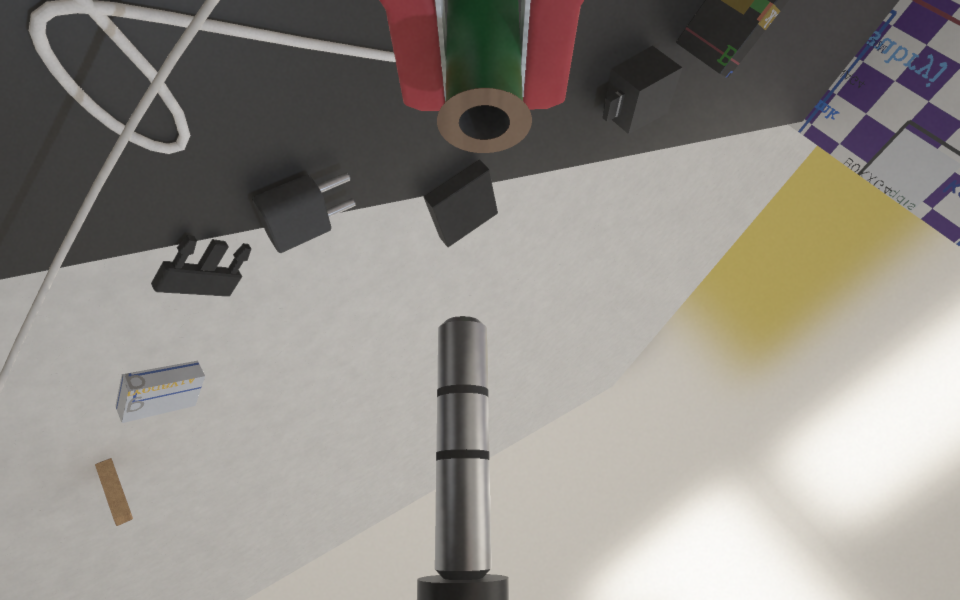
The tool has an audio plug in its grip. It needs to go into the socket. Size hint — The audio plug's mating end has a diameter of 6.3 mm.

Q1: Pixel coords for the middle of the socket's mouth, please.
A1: x=484, y=122

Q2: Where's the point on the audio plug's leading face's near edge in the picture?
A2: x=462, y=316

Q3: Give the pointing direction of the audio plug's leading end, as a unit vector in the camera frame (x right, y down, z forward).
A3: [-0.01, -0.93, 0.37]

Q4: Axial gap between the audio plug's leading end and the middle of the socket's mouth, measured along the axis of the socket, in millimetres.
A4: 24 mm

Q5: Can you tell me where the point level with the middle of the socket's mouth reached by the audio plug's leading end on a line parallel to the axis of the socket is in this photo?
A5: x=463, y=166

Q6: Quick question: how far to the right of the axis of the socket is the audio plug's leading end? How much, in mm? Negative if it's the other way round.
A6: -3

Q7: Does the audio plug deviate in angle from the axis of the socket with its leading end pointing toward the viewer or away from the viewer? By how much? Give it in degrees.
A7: Toward, 1 degree

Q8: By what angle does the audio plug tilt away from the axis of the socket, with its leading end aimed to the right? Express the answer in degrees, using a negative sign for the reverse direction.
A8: 0

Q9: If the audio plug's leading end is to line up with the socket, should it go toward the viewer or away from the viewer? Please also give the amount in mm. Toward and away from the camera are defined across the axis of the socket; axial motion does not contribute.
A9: Toward, 9 mm

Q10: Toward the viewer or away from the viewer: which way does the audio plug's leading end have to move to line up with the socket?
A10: Toward
